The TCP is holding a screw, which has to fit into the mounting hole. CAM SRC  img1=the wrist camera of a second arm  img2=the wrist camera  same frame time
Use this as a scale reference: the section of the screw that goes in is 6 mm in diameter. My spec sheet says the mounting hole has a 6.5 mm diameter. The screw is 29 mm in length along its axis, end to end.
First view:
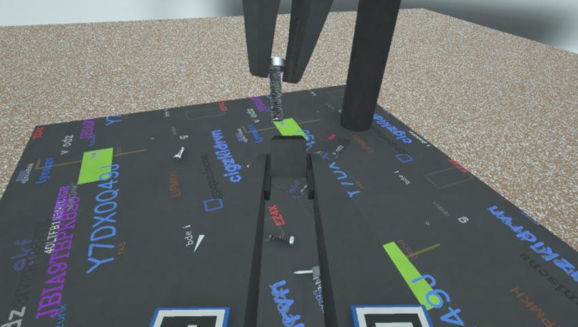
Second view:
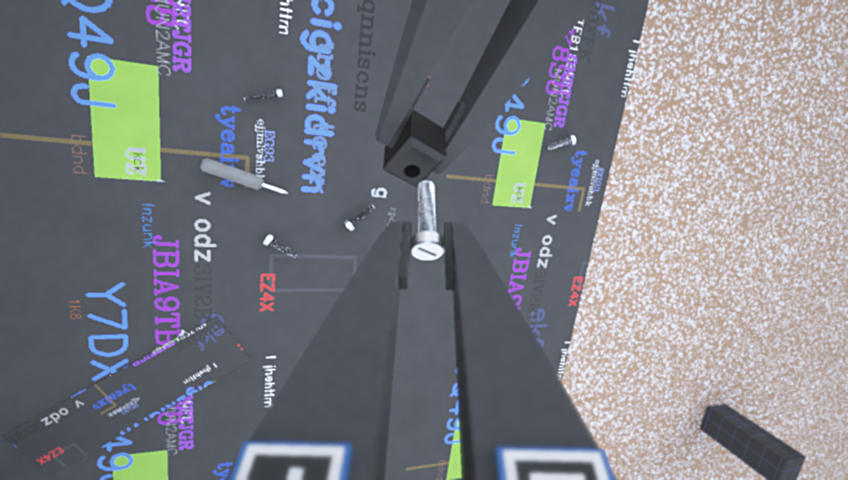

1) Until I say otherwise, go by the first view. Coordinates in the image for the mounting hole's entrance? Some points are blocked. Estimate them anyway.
[287, 137]
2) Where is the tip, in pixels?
[277, 120]
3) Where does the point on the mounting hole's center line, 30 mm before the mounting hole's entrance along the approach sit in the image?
[286, 75]
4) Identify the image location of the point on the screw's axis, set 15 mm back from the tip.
[275, 89]
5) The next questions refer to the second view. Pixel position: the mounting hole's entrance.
[412, 171]
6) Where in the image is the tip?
[426, 185]
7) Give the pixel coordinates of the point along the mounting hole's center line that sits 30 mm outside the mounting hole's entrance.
[410, 230]
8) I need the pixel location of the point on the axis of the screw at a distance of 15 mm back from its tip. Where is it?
[426, 217]
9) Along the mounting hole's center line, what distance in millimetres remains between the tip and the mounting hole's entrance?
7.7 mm
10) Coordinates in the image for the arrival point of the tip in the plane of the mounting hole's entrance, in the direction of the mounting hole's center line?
[426, 171]
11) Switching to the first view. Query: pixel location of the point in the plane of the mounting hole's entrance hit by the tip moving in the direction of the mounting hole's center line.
[277, 136]
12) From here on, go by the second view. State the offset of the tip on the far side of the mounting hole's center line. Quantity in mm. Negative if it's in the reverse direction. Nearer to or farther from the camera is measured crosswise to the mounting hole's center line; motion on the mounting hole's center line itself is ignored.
0.1
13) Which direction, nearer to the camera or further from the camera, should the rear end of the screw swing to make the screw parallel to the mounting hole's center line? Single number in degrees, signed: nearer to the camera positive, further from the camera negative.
4.9
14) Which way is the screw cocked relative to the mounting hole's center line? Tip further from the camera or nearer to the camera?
Nearer
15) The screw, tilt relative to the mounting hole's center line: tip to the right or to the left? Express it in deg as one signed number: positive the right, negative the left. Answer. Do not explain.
-0.4
